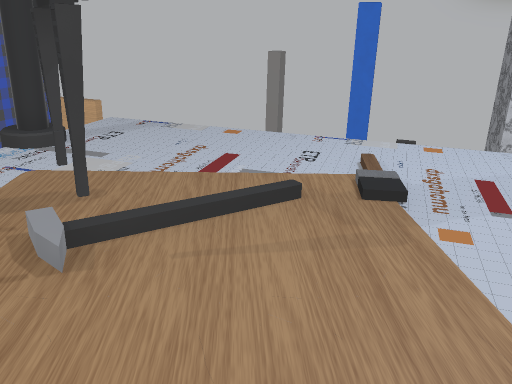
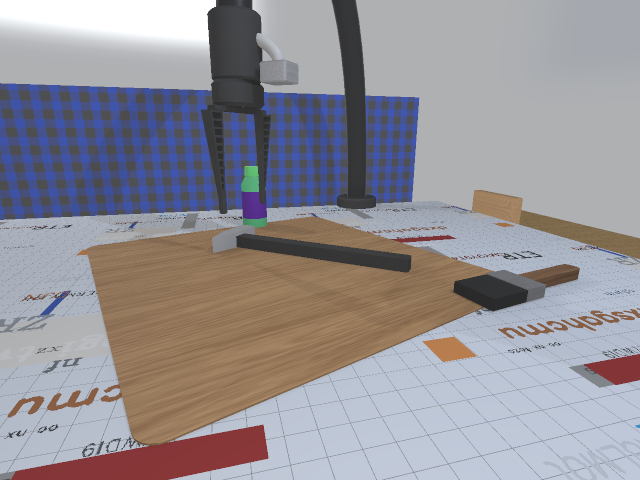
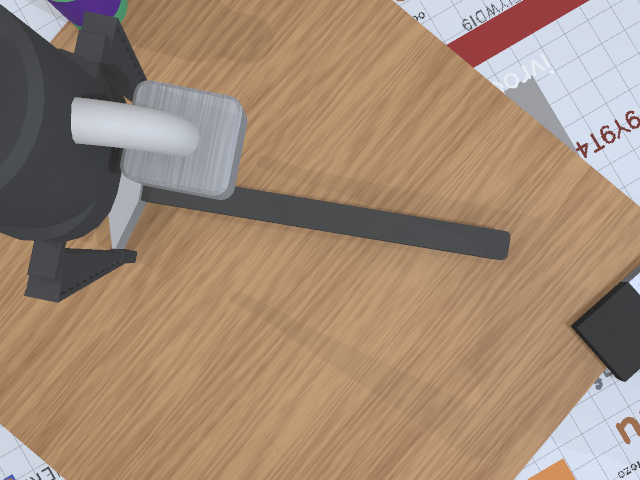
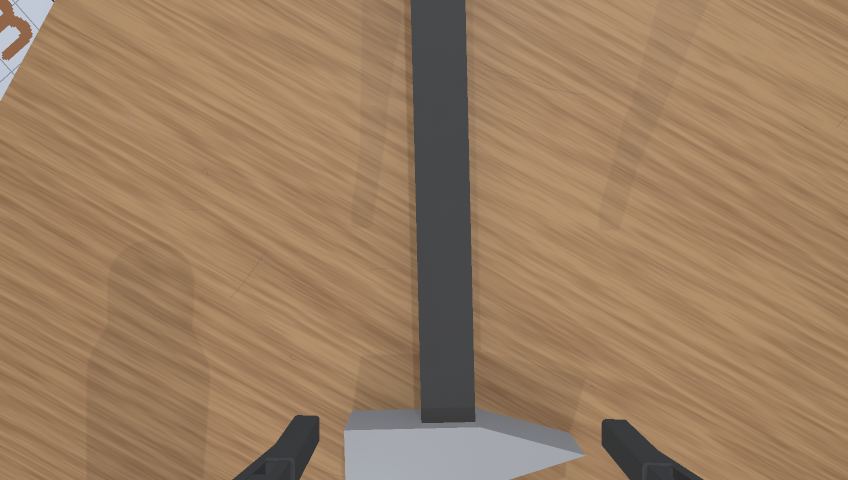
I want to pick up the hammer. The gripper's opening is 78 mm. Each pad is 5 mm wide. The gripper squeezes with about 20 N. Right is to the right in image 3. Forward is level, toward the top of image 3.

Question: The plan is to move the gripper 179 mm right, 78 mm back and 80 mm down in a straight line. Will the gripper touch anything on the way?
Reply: Yes
